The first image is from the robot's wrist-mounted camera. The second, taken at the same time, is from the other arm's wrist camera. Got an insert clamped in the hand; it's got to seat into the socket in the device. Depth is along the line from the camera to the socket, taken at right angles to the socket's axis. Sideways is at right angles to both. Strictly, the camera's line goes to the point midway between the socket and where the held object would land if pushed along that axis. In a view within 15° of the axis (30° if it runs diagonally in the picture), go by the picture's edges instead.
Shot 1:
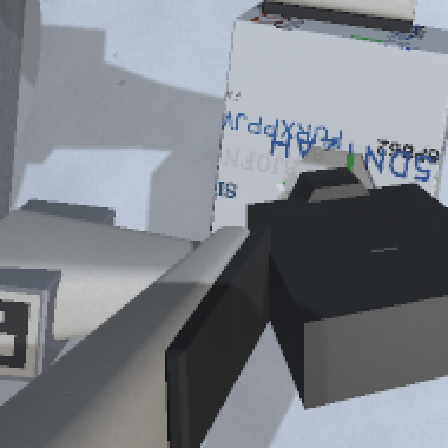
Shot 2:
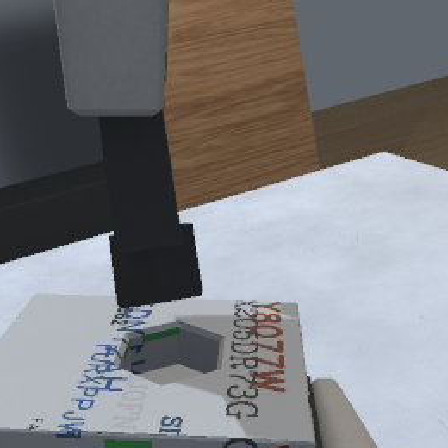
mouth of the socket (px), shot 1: (329, 193)
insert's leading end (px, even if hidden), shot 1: (323, 206)
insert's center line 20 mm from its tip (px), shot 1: (356, 249)
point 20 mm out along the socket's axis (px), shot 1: (294, 253)
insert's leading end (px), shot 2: (162, 302)
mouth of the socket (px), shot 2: (170, 349)
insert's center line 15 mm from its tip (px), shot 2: (148, 202)
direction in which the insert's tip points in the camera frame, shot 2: [0.16, 0.97, -0.17]
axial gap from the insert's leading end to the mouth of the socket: 7 mm
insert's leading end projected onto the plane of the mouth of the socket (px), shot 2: (163, 346)
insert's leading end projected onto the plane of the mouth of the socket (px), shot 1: (334, 187)
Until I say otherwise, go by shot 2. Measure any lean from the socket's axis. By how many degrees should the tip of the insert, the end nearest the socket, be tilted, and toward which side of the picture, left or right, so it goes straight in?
7° to the left
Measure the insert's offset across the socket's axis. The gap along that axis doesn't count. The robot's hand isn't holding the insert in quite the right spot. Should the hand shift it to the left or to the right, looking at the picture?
It should shift it to the right.
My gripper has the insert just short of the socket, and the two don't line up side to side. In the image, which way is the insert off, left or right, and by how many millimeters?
Left, 1 mm
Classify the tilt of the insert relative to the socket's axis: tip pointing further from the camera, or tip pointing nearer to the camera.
nearer
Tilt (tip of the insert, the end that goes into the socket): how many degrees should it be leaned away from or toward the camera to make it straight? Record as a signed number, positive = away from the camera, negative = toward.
27°
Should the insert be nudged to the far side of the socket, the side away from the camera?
No
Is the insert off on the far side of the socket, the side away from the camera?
Yes
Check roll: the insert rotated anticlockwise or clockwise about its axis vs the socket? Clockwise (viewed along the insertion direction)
anticlockwise
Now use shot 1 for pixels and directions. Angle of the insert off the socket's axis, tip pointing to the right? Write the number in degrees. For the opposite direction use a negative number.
-19
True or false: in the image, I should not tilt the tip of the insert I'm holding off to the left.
True
